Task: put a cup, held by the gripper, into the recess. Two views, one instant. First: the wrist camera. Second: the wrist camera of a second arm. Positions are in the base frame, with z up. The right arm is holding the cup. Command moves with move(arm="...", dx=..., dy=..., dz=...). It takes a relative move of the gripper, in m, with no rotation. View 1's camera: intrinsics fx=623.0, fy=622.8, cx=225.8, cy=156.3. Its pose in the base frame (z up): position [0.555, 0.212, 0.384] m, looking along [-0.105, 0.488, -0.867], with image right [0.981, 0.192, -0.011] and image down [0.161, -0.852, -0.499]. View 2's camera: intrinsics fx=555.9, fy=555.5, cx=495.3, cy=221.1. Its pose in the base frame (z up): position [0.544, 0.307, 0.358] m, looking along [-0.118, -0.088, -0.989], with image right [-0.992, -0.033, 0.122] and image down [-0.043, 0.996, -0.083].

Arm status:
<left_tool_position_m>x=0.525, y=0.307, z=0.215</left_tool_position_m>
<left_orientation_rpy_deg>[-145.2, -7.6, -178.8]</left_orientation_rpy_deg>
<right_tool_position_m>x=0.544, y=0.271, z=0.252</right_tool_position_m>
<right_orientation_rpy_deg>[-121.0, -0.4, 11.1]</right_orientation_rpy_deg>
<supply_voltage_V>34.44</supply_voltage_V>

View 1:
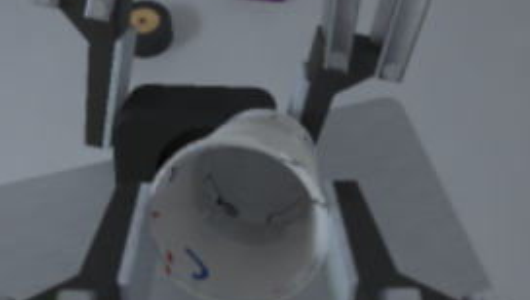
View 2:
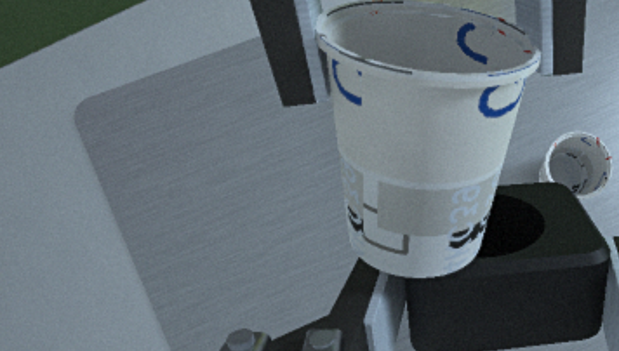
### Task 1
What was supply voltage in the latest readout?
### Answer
34.44 V
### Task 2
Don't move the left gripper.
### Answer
move(arm="left", dx=0.000, dy=0.000, dz=0.000)
